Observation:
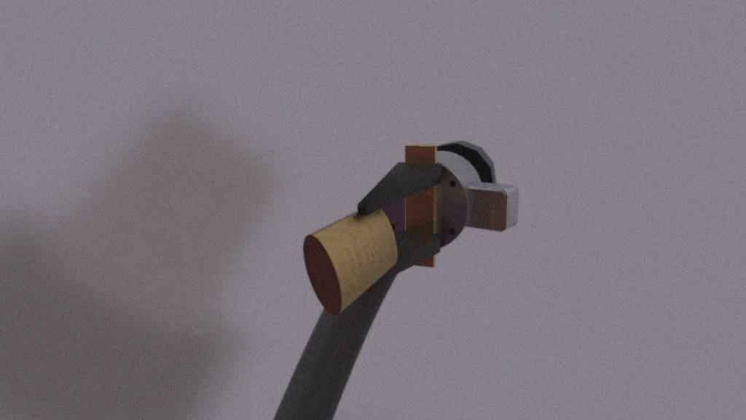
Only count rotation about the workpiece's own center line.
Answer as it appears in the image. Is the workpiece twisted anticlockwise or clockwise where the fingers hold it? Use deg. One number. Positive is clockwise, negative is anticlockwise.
-19.0
